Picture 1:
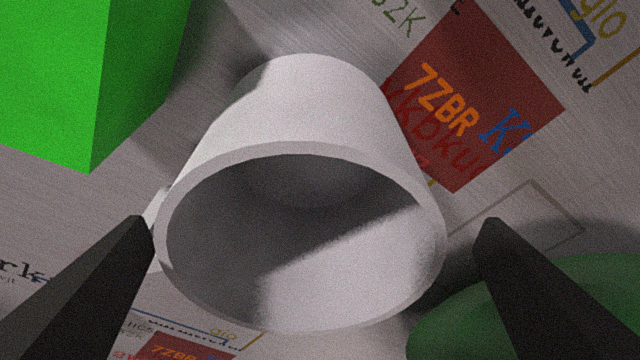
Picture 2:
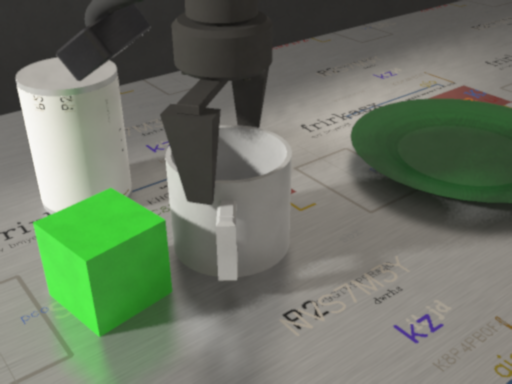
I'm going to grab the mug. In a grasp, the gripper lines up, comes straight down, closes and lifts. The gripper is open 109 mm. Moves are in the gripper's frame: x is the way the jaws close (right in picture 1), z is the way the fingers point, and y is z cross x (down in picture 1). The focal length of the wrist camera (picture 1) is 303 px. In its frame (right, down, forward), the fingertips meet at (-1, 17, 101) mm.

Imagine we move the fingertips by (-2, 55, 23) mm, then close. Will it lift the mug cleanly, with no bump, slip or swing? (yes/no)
no
